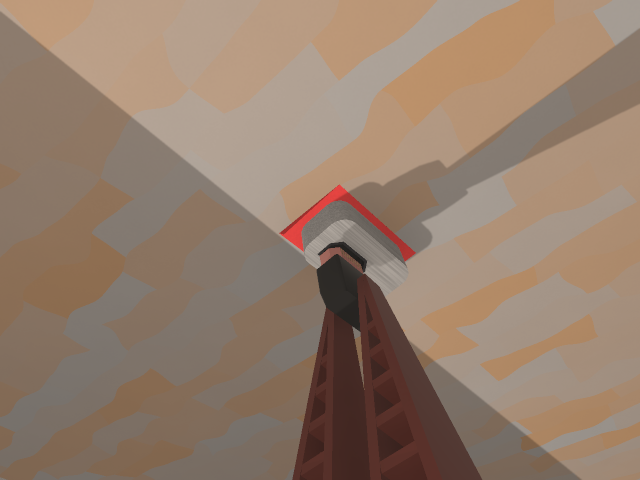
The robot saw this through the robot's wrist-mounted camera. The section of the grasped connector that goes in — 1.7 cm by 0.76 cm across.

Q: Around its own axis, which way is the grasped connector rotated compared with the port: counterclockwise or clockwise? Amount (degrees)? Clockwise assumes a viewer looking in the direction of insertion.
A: 1° clockwise
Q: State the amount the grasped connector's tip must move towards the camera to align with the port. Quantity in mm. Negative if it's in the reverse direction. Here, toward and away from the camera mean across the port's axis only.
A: -0.5
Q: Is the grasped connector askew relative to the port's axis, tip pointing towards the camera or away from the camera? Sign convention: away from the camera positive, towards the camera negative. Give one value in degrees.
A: 0
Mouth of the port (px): (345, 259)
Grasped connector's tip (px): (342, 261)
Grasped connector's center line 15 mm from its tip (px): (349, 288)
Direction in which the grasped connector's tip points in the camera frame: [-0.11, -0.56, 0.82]
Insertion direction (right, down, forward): [-0.11, -0.56, 0.82]
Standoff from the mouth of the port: 1.4 mm
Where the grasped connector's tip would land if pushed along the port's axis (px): (342, 259)
